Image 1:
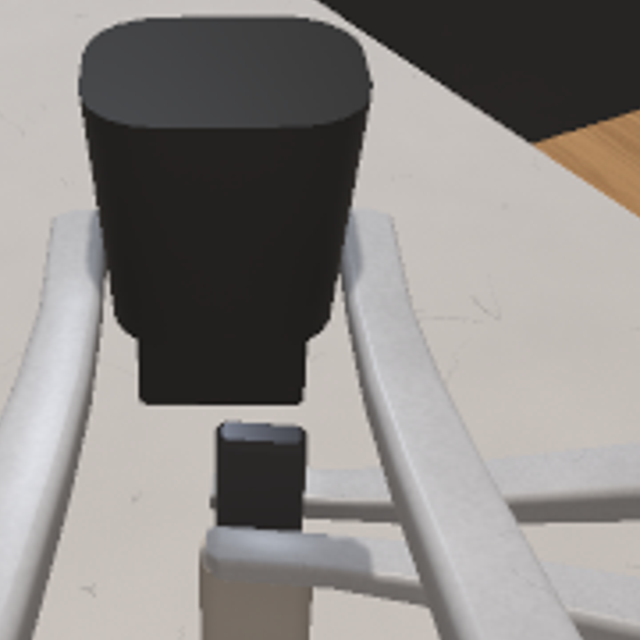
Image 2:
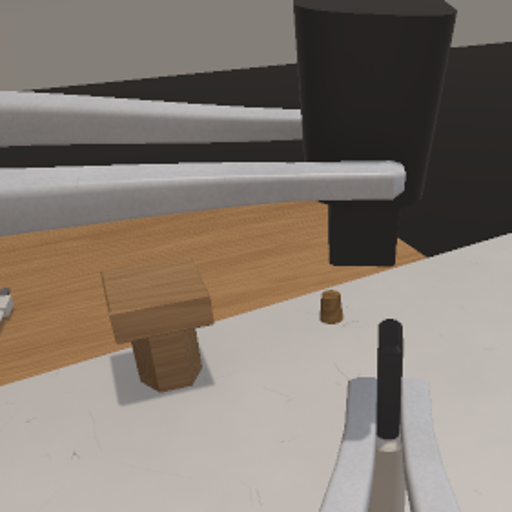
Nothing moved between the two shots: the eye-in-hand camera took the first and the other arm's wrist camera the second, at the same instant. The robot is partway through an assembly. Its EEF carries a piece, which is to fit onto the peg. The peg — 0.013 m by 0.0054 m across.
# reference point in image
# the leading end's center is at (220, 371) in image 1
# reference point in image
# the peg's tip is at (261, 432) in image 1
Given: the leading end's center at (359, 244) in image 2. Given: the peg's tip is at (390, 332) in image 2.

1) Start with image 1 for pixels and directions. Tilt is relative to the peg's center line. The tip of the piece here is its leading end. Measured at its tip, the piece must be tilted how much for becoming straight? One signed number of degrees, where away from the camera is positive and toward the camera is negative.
+2.8°

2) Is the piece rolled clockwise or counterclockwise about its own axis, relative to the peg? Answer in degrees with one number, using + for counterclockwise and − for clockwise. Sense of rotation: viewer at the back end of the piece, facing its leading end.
+4.7

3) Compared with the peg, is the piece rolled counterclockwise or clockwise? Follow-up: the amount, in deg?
Counterclockwise, 4.7 degrees

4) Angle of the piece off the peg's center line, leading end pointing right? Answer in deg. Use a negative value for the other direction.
0.0

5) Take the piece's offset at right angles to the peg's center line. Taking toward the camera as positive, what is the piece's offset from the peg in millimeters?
6.6 mm

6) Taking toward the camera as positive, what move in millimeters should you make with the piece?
-6.6 mm
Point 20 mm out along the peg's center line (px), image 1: (265, 325)
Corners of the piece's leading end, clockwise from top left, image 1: (142, 339), (297, 339), (304, 406), (138, 406)
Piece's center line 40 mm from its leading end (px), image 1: (223, 96)
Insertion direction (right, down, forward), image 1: [0.03, 0.81, 0.58]
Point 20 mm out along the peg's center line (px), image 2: (393, 245)
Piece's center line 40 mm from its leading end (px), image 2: (371, 25)
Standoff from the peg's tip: 17.8 mm
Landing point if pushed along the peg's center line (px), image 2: (359, 318)
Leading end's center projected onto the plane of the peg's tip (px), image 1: (219, 466)

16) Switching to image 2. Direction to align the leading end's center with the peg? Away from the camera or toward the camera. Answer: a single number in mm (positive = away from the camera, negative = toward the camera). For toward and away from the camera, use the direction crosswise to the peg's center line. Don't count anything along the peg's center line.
-5.4

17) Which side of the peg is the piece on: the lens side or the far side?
the far side
